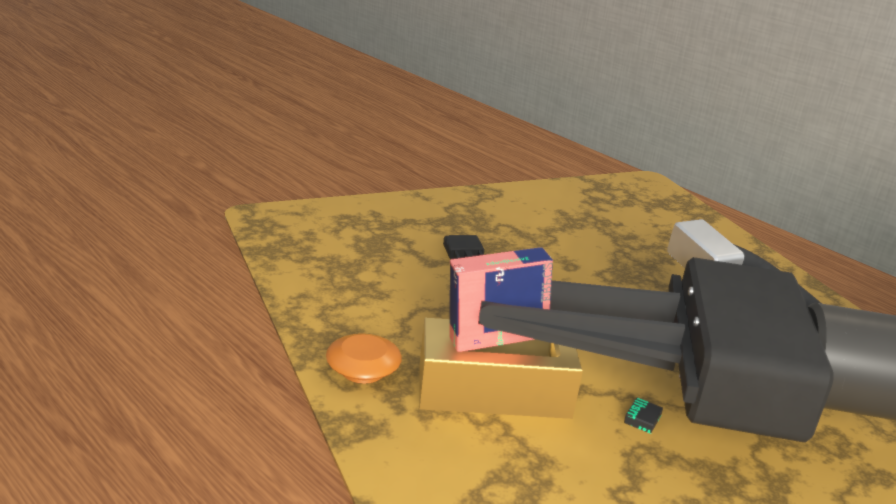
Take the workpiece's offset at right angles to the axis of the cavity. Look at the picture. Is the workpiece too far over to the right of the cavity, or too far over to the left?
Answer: left
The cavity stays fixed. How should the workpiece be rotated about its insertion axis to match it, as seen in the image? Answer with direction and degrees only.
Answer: clockwise 14.8 degrees
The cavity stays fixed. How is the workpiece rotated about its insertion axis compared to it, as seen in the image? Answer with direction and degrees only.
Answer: counterclockwise 14.8 degrees
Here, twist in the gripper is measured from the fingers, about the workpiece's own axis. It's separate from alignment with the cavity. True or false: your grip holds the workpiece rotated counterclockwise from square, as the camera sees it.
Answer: True
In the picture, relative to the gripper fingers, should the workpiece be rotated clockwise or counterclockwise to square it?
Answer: It should be rotated clockwise.
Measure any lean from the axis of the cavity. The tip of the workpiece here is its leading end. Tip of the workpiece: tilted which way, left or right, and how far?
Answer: 5.6° to the right
